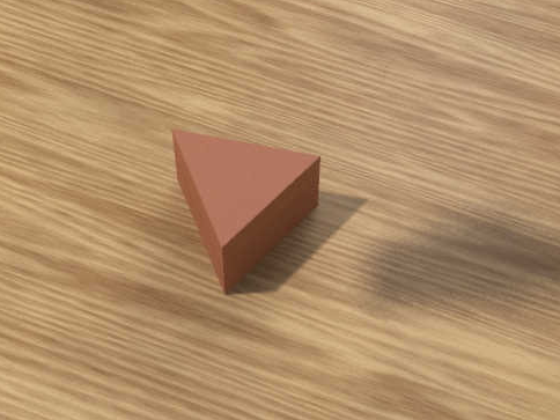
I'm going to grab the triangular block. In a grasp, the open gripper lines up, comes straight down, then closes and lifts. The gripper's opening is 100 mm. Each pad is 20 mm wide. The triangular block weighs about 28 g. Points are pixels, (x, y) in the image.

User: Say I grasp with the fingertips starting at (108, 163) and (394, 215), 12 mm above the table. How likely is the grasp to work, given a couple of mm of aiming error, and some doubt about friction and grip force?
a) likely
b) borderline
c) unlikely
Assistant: a
